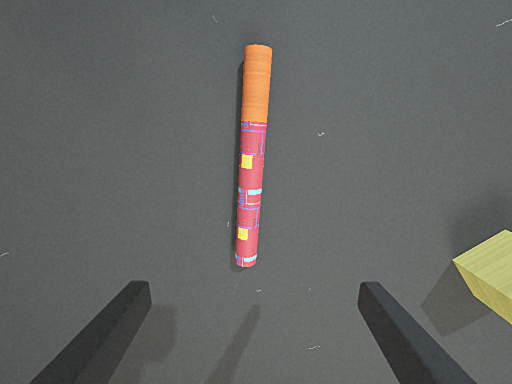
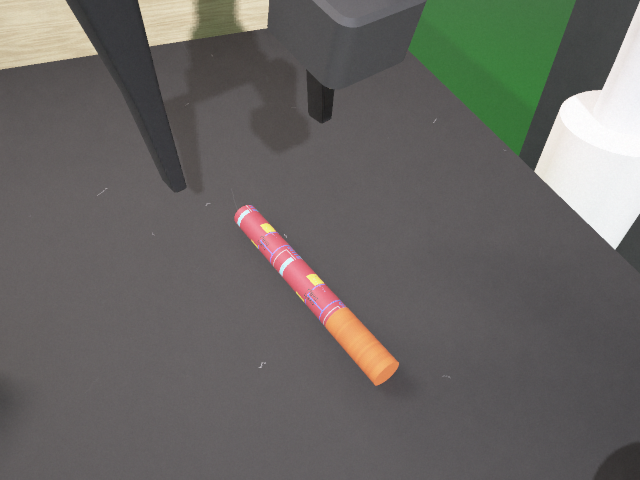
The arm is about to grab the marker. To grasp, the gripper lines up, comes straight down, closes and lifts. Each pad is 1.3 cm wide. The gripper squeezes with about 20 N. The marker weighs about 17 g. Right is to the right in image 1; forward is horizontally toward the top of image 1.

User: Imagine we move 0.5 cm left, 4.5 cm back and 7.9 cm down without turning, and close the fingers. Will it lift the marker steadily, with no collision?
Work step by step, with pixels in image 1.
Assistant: Open fingertips: [198, 269] and [299, 269]
Their height above the table: 0.5 cm
Way in: clear.
Between the pads: nothing. They close 0.3 cm to the side of it.
Answer: No
